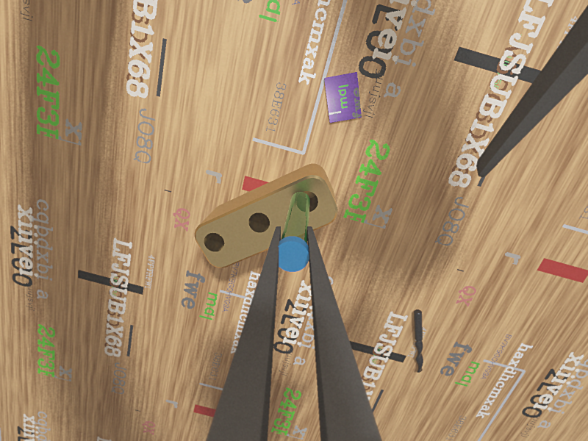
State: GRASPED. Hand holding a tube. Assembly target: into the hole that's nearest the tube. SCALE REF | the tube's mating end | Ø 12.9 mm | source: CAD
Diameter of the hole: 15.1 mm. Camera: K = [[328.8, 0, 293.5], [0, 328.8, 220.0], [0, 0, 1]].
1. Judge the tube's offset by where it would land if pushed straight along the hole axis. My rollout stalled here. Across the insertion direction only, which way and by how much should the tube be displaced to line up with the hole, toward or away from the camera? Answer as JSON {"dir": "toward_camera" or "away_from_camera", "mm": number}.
{"dir": "away_from_camera", "mm": 1.4}

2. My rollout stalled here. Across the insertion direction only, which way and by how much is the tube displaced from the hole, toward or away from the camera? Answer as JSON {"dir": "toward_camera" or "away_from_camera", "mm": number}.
{"dir": "toward_camera", "mm": 1.4}

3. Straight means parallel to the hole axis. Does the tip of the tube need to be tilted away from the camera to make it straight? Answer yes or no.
yes

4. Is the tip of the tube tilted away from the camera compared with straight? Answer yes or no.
no

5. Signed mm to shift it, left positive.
-4.6 mm

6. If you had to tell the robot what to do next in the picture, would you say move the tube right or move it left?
I'd say move it right.
